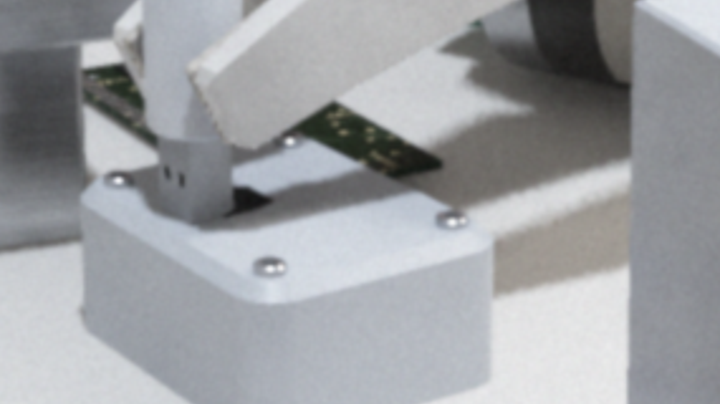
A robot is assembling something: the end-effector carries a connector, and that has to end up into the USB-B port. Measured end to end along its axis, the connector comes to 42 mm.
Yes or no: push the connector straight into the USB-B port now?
No. Move the connector 4.6 mm right and 4.7 mm away from the camera. Then guide it straight in.
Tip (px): (199, 211)
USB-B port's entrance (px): (233, 199)
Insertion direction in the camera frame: [0.04, 0.98, 0.21]
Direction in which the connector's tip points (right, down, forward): [0.05, 0.98, 0.19]
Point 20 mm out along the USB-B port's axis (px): (230, 59)
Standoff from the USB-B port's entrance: 0.2 mm
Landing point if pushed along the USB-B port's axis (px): (199, 212)
